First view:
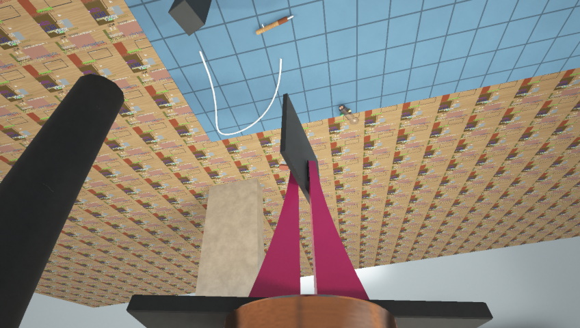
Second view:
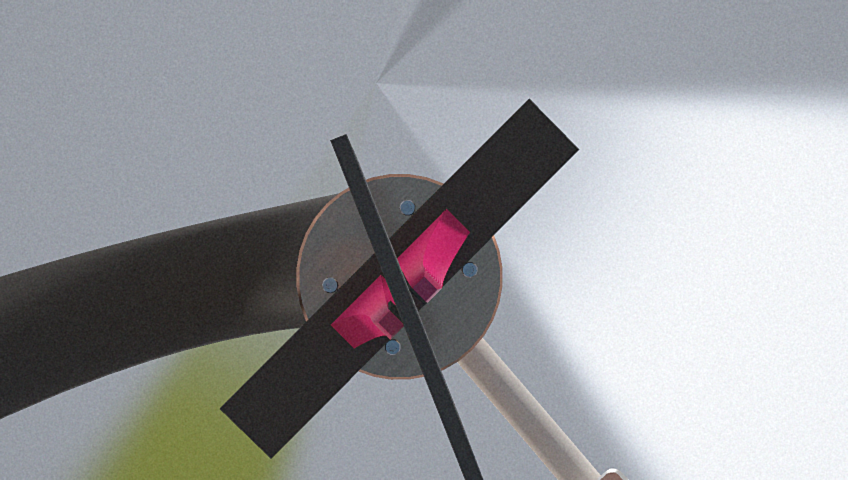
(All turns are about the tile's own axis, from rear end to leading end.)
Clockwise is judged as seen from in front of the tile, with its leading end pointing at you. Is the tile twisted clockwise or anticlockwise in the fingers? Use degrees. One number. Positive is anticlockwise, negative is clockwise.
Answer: -23.5
